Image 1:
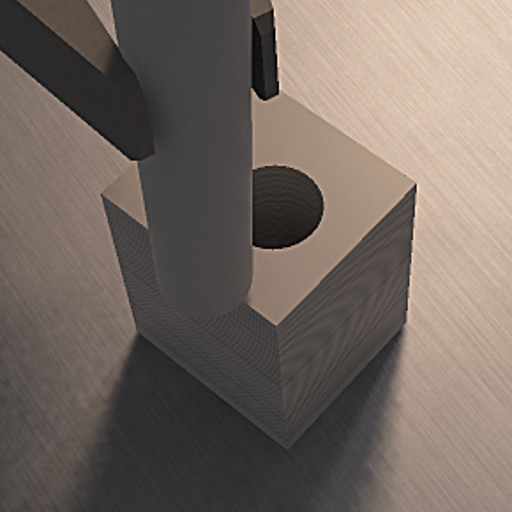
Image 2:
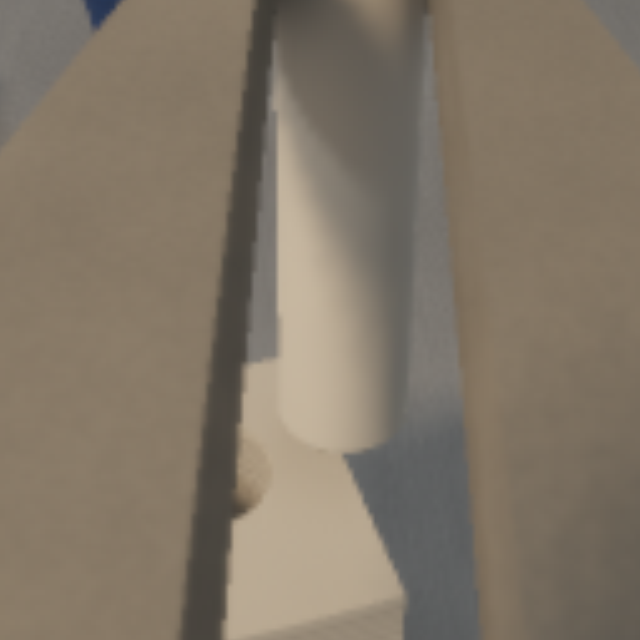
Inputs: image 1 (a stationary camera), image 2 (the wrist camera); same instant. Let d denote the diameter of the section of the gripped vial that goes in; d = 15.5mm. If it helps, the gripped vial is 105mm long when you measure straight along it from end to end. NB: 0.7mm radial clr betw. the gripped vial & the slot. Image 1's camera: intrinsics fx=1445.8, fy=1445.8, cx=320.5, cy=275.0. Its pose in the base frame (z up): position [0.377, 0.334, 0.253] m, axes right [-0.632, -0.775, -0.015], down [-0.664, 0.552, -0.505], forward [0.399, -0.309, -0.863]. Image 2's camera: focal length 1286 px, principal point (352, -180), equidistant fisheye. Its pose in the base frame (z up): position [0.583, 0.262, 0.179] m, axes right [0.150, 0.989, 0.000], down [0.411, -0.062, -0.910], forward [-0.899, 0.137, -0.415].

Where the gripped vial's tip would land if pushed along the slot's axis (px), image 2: (343, 427)
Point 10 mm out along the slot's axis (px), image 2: (195, 421)
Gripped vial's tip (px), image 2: (343, 414)
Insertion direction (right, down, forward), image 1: [0.01, 0.50, 0.86]
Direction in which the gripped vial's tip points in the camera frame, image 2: [-0.02, 0.96, 0.29]
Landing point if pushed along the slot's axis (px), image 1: (206, 284)
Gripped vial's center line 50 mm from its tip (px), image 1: (192, 125)
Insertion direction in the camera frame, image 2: [0.00, 0.91, 0.42]
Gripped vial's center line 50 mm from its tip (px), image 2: (350, 58)
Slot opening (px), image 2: (202, 471)
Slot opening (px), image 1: (273, 206)

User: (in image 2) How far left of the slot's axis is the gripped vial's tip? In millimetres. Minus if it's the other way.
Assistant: -17.5

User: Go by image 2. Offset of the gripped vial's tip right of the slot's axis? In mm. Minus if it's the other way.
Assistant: +17.5

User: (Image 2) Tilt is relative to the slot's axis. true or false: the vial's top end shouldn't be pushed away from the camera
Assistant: true

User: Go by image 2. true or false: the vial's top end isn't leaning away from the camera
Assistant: false

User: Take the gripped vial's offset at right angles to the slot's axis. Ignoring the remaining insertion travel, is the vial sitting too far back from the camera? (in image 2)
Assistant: Yes.
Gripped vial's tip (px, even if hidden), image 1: (205, 276)
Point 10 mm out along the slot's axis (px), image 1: (271, 172)
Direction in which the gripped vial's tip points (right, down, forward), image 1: [-0.04, 0.39, 0.92]

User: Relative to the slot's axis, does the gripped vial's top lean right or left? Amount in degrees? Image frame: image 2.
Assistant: Right, 2°

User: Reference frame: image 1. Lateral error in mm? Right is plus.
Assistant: -12.6 mm

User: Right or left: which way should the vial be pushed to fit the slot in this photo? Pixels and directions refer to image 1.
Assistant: It should be pushed to the right.

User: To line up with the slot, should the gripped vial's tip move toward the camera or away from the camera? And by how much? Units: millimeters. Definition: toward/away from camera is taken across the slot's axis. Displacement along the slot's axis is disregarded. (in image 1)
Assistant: Away, 13.4 mm

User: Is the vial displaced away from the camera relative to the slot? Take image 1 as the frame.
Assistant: No
